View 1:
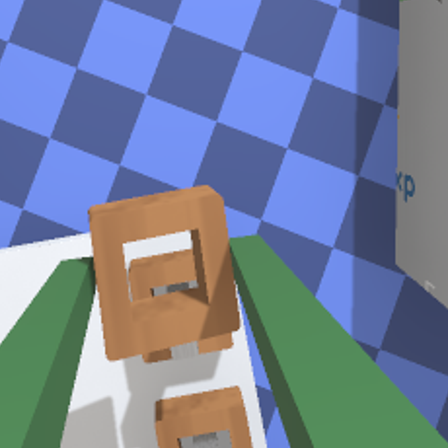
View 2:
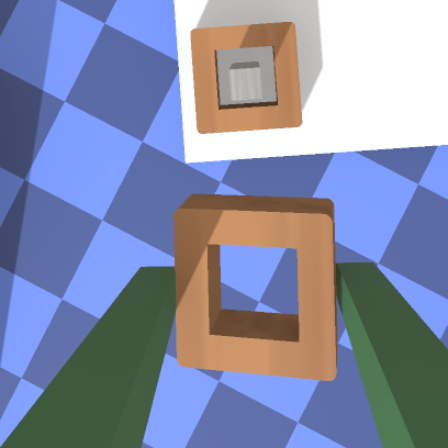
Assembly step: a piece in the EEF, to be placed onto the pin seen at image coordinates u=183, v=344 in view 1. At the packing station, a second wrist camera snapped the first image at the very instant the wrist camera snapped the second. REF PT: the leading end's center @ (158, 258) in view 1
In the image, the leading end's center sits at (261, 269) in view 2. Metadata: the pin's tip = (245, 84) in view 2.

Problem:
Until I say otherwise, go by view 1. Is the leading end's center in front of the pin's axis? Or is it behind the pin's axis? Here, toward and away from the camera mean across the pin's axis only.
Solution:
in front
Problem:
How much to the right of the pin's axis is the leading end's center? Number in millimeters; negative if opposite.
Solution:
-5.0
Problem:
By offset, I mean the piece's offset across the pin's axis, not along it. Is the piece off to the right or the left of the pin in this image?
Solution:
The left
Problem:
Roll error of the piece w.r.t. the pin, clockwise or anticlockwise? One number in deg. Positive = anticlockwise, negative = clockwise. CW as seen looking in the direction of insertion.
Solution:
-3
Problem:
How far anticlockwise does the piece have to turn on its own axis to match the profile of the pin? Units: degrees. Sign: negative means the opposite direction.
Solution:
3
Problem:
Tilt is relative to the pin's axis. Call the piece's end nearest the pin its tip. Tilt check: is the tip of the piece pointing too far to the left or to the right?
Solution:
left
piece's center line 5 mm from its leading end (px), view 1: (162, 267)
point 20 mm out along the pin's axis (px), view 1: (188, 396)
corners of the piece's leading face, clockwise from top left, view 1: (87, 206), (209, 183), (227, 308), (103, 337)
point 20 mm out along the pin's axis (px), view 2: (244, 93)
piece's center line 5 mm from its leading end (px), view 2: (256, 281)
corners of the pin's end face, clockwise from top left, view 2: (228, 69), (260, 67), (262, 98), (231, 100)
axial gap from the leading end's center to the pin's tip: 24.1 mm
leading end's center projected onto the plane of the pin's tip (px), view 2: (259, 225)
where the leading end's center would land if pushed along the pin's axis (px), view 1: (158, 222)
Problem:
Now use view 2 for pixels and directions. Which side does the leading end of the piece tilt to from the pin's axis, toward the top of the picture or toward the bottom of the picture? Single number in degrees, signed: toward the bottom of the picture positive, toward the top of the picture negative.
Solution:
0
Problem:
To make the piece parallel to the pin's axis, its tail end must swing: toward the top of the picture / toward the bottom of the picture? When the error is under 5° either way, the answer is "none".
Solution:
none
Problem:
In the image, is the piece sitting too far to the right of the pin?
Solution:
Yes
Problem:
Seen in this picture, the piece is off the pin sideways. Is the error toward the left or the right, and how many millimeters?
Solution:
Toward the right, 3.2 mm
